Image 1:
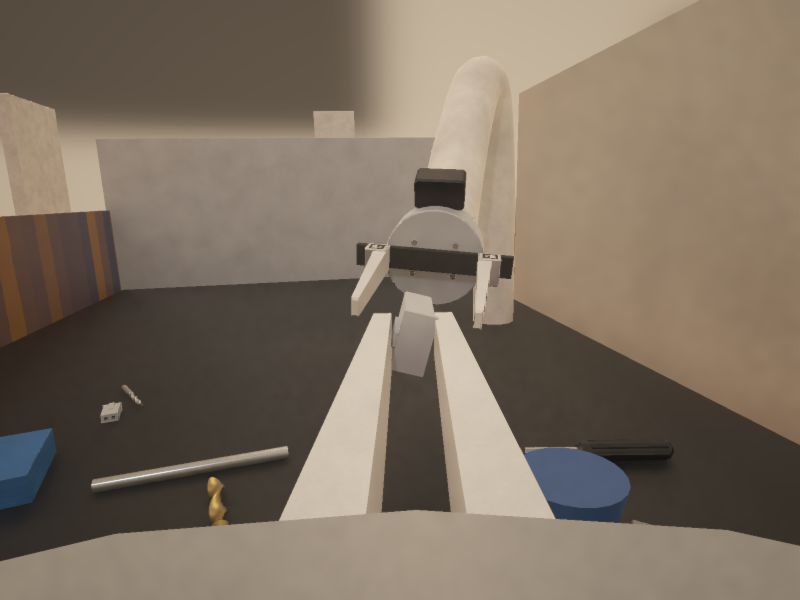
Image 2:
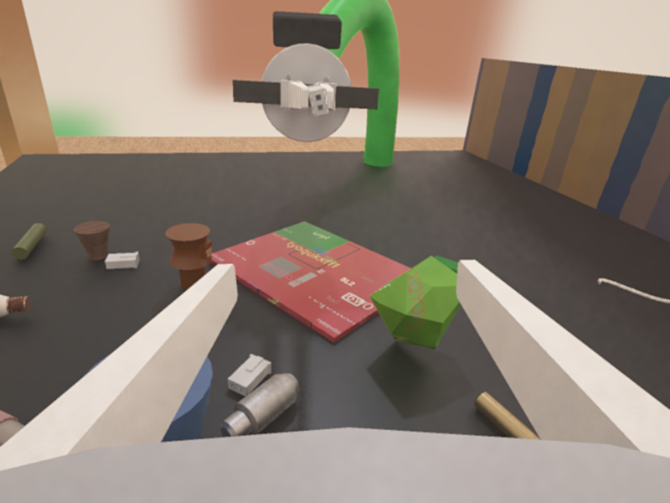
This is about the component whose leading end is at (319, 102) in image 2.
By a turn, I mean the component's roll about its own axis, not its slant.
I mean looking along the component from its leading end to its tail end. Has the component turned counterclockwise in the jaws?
yes
